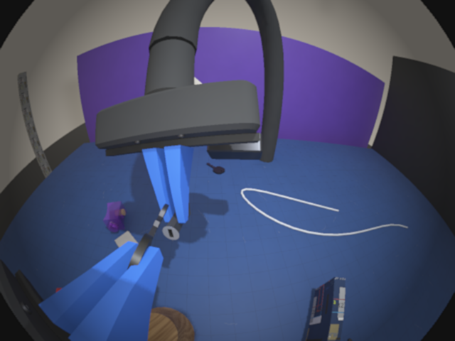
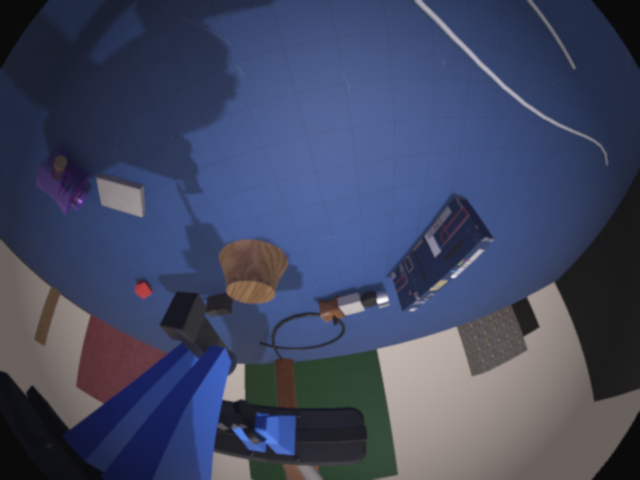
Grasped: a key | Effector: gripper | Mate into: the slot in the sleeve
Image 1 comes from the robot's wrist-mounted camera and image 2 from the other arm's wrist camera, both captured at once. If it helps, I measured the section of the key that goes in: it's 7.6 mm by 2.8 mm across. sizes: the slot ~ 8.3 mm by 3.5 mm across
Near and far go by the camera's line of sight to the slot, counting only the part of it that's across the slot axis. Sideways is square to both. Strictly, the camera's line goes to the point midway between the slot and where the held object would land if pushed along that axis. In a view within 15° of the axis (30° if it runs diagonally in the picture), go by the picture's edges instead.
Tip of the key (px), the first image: (167, 205)
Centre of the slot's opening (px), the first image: (170, 233)
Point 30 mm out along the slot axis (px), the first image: (154, 263)
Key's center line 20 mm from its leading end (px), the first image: (154, 227)
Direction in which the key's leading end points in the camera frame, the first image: [0.09, -0.49, 0.86]
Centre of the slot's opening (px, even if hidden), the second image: (222, 362)
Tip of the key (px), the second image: (216, 421)
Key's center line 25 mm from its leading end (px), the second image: (239, 421)
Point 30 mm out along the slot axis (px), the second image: (243, 385)
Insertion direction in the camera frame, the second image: [-0.04, -0.81, -0.58]
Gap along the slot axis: 0.4 mm
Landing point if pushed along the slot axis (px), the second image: (216, 421)
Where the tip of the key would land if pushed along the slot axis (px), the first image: (167, 204)
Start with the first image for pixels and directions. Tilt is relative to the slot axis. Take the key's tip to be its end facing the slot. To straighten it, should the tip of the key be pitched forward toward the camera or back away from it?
The tip should be pitched back away from the camera.
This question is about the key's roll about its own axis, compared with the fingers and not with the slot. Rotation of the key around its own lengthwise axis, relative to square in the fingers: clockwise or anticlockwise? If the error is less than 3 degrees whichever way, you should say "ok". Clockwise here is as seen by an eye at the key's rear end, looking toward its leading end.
Clockwise
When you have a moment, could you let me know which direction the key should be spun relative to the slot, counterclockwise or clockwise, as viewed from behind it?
Counterclockwise
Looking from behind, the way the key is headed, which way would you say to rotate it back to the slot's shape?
Counterclockwise.
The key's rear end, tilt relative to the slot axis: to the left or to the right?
Right
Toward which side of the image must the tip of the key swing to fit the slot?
Right
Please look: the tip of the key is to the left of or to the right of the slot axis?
Left
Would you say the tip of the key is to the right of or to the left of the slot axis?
Left
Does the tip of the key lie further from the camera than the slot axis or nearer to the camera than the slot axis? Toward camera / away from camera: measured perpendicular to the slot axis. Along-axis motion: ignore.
Nearer
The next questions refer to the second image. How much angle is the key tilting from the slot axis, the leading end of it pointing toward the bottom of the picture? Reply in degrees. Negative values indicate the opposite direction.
10.0
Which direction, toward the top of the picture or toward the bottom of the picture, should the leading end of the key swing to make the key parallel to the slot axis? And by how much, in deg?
10.0 degrees up
